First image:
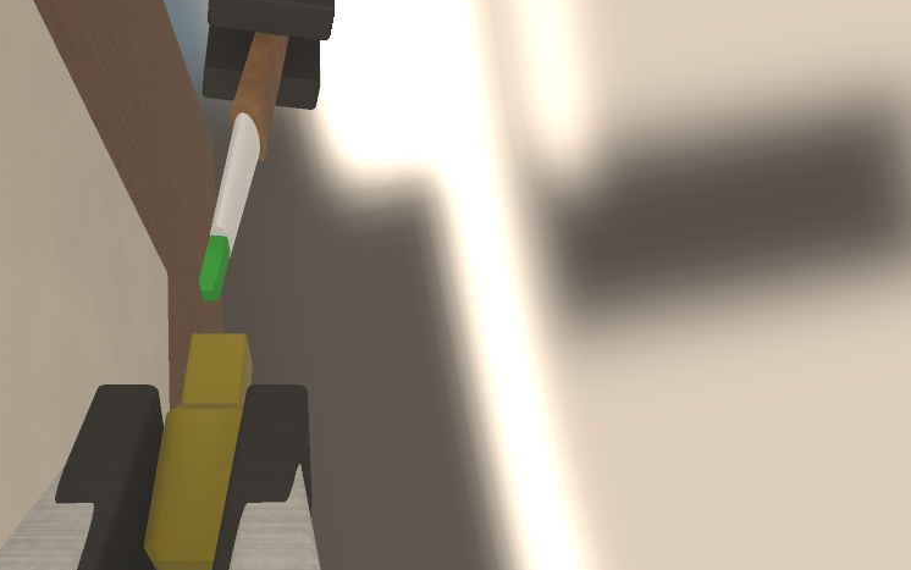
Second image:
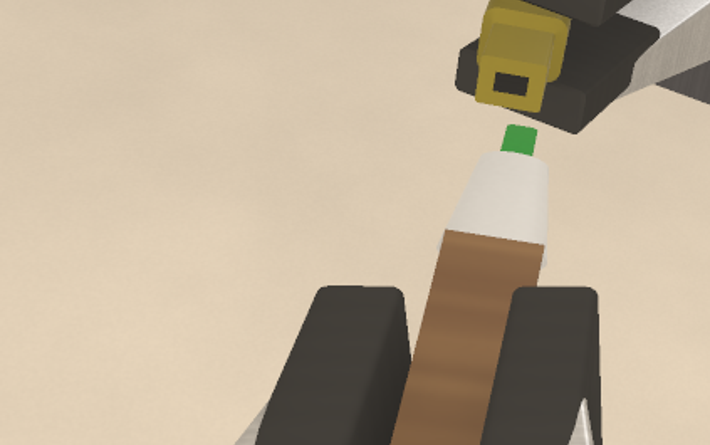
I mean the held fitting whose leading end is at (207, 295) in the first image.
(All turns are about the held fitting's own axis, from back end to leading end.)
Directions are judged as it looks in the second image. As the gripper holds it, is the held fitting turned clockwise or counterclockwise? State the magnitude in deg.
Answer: 11 degrees clockwise
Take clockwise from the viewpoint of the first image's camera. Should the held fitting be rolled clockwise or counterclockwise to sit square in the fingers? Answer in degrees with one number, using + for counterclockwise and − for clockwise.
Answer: -11
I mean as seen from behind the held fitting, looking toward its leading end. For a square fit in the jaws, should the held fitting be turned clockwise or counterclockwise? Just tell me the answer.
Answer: counterclockwise
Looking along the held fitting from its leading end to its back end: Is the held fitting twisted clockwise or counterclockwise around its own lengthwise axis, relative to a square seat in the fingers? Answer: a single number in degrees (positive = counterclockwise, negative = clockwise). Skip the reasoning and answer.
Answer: 11
